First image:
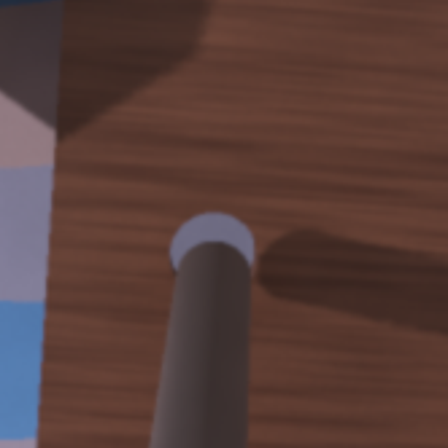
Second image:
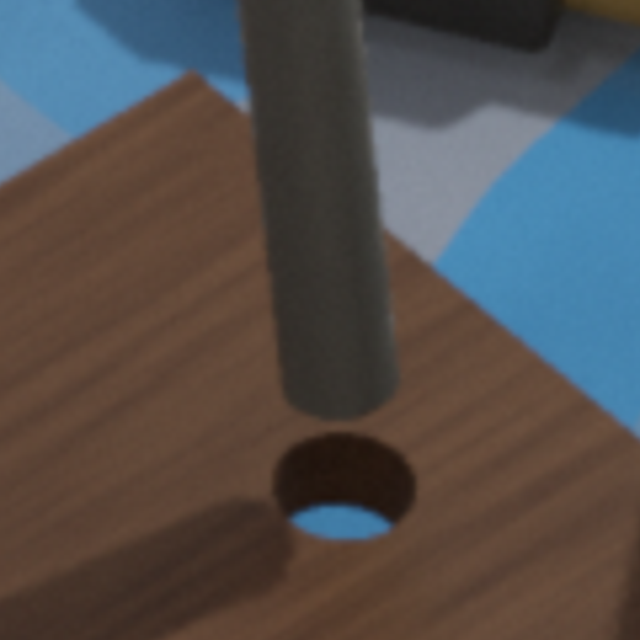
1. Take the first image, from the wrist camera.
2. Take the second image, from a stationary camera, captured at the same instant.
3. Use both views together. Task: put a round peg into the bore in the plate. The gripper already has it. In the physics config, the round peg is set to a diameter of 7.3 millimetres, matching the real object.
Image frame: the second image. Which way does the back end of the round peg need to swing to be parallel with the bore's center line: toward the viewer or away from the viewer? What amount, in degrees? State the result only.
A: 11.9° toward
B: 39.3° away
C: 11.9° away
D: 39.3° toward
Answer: A
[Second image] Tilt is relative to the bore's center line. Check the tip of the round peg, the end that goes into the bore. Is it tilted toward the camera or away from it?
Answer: Toward the camera
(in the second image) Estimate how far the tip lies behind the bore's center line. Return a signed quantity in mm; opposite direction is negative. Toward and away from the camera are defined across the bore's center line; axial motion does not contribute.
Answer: 0.6
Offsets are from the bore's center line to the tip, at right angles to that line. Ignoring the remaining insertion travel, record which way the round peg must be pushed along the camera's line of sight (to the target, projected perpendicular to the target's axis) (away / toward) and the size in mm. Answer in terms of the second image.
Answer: Toward, 0.6 mm
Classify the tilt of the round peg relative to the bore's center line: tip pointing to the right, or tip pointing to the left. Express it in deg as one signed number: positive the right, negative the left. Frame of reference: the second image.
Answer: 9.0
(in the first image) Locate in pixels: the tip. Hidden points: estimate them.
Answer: (214, 272)
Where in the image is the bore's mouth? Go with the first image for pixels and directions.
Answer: (213, 256)
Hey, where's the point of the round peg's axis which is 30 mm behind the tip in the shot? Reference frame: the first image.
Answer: (201, 410)
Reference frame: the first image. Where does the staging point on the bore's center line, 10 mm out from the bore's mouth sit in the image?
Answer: (216, 267)
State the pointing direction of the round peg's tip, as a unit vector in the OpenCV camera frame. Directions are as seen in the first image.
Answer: [0.05, -0.36, 0.93]
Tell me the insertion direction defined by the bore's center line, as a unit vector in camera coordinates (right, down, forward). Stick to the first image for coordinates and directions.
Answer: [0.00, -0.11, 0.99]
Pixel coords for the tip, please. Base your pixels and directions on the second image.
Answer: (342, 396)
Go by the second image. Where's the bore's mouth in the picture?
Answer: (344, 485)
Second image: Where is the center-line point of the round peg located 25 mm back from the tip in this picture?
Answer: (303, 51)
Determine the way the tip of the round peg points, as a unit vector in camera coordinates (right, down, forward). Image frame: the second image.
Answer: [0.08, 0.83, 0.55]
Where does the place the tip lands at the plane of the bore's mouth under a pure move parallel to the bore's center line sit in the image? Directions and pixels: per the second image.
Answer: (335, 477)
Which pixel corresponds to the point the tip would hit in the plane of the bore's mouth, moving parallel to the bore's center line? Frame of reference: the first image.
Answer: (212, 264)
